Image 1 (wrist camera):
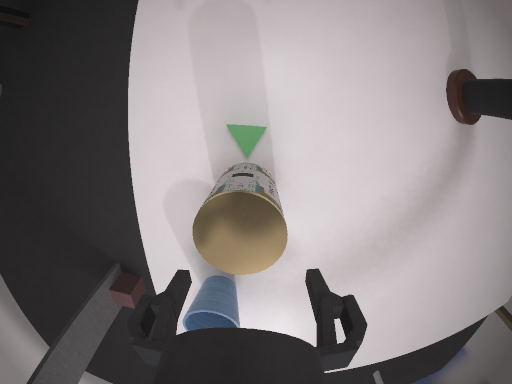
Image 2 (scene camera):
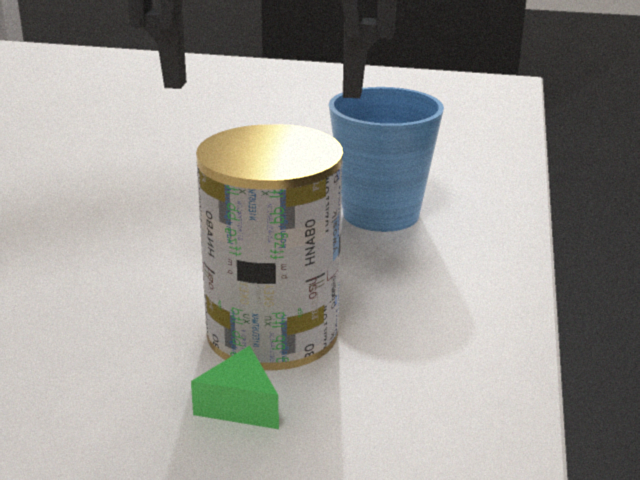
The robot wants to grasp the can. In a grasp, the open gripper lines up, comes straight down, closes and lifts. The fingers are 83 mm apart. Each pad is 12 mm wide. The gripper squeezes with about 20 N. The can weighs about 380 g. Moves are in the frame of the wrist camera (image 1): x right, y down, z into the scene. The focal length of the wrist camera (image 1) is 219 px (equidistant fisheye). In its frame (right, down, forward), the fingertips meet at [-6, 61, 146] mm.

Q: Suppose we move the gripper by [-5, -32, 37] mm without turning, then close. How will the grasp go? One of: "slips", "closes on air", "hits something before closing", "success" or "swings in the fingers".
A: success

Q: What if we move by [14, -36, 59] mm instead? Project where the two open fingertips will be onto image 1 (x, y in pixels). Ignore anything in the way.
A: [221, 218] and [307, 216]

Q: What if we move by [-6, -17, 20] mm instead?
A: [188, 247] and [293, 247]
